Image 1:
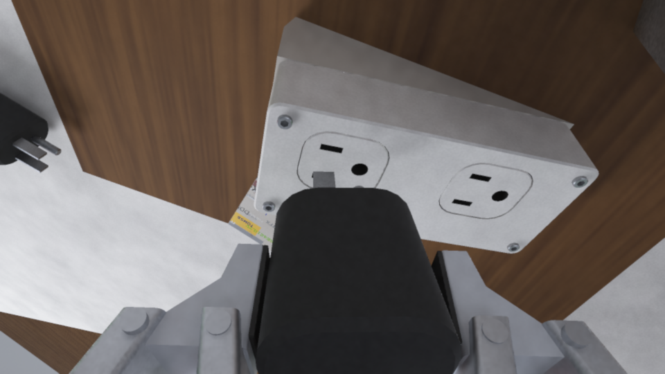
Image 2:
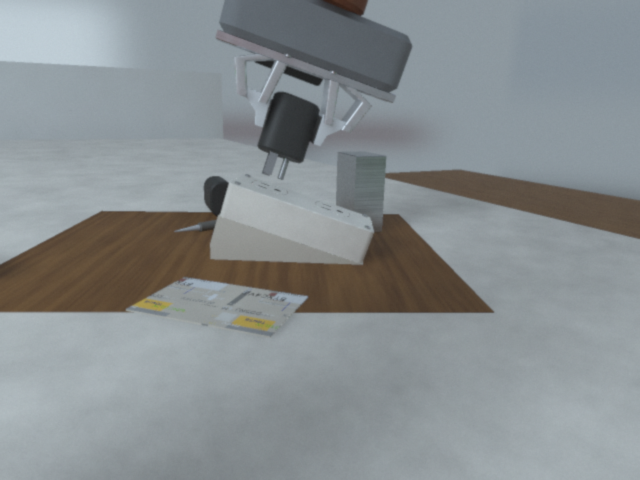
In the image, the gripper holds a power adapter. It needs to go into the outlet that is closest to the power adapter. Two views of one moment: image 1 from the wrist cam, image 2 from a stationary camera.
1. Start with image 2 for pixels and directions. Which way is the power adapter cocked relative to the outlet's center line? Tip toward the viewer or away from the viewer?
Toward
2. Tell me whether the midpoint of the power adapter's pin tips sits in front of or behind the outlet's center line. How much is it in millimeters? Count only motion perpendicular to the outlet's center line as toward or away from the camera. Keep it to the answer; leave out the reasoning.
In front, 2.2 mm
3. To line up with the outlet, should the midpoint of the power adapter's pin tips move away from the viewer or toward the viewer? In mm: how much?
Away, 2.2 mm
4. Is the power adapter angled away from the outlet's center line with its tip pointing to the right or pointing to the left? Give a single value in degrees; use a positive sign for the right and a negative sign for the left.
-1
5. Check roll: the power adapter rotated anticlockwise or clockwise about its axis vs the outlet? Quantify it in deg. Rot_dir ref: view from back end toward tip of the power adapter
Anticlockwise, 12°
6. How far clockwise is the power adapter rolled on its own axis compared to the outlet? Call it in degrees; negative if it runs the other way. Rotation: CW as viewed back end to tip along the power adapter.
-12
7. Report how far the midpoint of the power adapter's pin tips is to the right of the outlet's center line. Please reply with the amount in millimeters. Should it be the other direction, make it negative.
-0.5
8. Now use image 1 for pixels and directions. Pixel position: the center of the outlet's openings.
(342, 166)
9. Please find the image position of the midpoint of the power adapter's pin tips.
(339, 191)
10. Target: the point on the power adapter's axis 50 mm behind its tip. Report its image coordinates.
(354, 323)
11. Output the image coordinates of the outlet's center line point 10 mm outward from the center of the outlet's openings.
(342, 188)
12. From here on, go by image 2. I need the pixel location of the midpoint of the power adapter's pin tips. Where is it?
(272, 176)
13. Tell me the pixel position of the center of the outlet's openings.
(270, 187)
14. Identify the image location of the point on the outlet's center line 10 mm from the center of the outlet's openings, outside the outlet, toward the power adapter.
(273, 175)
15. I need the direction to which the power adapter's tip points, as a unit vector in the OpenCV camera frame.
[-0.31, 0.95, 0.01]
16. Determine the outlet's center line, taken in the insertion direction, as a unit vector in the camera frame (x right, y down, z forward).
[-0.32, 0.91, 0.27]
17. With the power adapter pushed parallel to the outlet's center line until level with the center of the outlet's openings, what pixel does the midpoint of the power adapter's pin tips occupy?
(269, 188)
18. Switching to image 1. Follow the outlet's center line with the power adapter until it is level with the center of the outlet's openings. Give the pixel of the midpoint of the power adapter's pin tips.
(339, 171)
